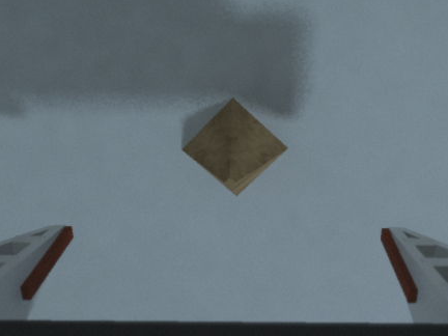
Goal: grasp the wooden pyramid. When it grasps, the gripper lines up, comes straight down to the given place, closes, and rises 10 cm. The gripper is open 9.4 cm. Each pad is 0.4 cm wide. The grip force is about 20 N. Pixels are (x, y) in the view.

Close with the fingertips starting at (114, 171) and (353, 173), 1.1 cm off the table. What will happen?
It slips out of the fingers as they lift.
